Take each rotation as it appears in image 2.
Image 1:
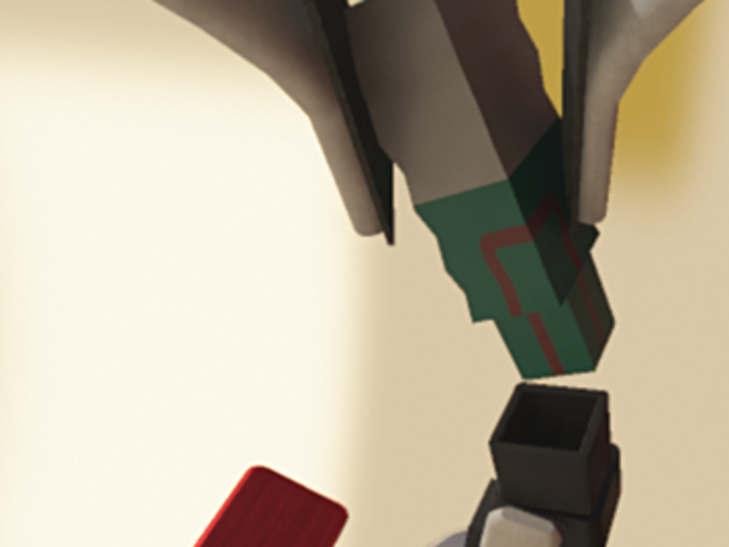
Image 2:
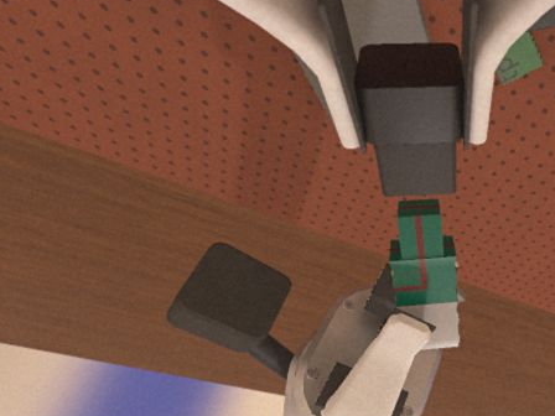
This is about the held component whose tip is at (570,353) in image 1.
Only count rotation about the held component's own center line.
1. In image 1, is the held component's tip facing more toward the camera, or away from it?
Away
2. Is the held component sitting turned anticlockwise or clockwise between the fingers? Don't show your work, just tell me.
Anticlockwise
